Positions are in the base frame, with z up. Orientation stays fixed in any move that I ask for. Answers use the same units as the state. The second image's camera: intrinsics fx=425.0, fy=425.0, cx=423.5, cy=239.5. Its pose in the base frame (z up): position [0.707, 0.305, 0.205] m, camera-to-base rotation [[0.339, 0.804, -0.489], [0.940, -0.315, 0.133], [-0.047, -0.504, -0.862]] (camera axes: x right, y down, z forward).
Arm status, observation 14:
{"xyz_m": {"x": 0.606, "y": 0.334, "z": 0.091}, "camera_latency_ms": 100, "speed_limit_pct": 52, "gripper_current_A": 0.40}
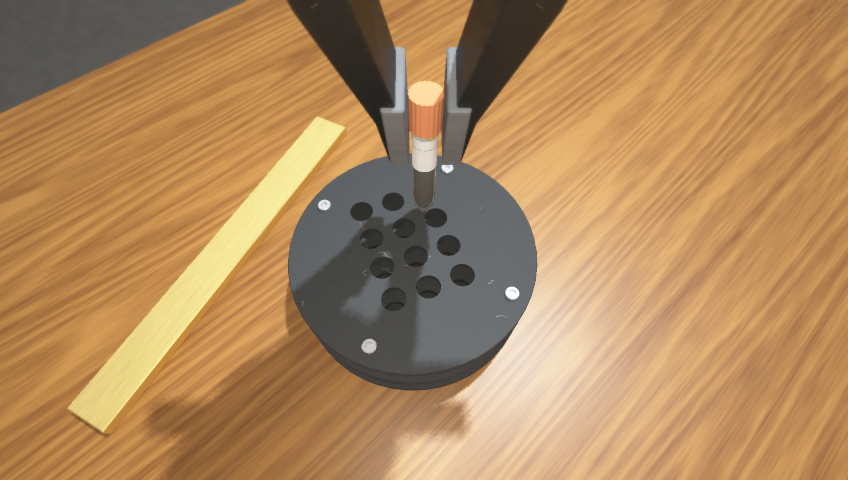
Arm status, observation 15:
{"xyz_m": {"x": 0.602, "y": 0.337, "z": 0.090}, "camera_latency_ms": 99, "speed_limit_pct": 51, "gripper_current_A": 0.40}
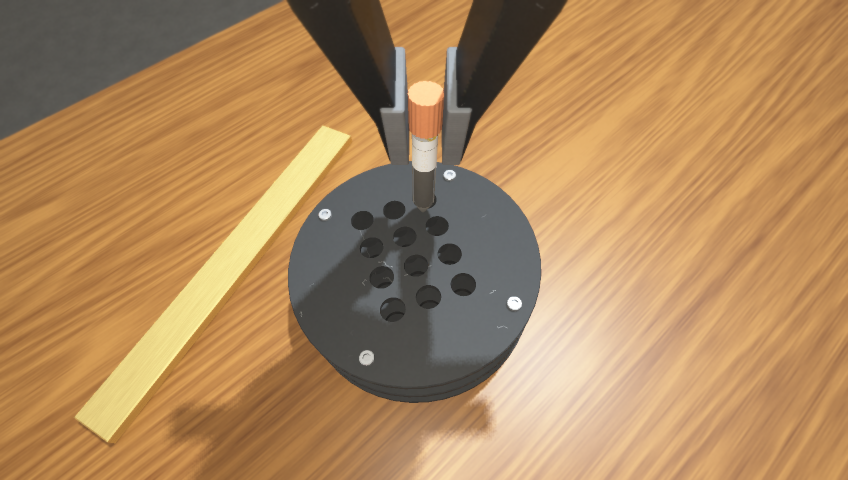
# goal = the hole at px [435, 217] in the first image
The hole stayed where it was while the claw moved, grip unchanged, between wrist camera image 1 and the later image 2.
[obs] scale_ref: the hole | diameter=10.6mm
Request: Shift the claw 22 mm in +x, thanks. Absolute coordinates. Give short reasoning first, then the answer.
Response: Now at {"x": 0.602, "y": 0.337, "z": 0.090}
Move by {"x": 0.022, "y": 0.000, "z": 0.000}
x: 0.602 + 0.022 = 0.624
y: 0.337 + 0.000 = 0.337
z: 0.090 + 0.000 = 0.090
=> {"x": 0.624, "y": 0.337, "z": 0.090}
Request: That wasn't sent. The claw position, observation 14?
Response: {"x": 0.606, "y": 0.334, "z": 0.091}
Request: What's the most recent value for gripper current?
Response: 0.40 A
